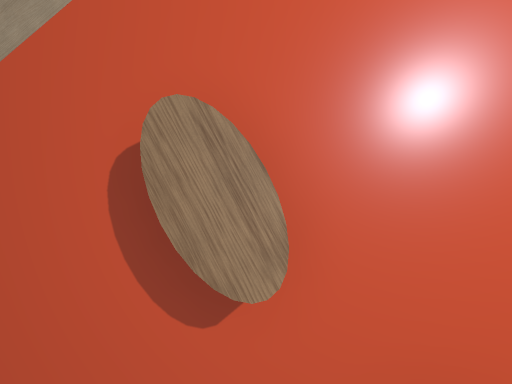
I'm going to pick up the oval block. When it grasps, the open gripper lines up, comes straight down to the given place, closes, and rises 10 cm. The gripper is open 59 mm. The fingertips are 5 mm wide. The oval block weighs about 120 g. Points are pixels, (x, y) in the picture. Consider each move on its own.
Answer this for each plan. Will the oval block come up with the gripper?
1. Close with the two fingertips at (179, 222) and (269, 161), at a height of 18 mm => No
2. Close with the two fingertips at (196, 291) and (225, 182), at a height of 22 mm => No
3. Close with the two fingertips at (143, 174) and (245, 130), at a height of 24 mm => Yes
